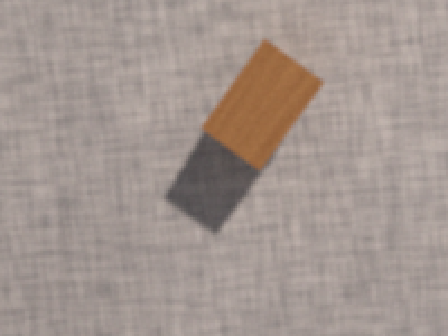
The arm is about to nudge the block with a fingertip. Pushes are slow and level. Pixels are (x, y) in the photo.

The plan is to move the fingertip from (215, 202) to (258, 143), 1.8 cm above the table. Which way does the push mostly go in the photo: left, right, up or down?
up

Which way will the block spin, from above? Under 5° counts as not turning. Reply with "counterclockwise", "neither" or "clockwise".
counterclockwise
